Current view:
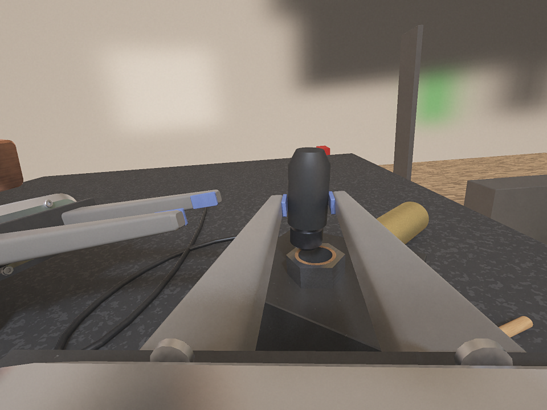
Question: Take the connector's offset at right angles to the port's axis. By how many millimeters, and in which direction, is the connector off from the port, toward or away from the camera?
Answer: 5.2 mm away from the camera
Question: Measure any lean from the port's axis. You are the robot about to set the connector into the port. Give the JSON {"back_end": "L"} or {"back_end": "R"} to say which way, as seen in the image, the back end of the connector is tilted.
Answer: {"back_end": "R"}
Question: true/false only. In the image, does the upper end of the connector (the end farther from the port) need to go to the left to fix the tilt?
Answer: true
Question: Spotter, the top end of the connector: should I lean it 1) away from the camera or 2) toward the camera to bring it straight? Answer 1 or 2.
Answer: 1
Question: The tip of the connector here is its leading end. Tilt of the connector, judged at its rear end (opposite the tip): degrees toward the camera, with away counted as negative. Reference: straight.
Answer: 4°
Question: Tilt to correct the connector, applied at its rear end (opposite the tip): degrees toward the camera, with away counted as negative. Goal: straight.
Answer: -4°
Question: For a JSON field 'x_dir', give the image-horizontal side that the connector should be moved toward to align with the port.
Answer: right
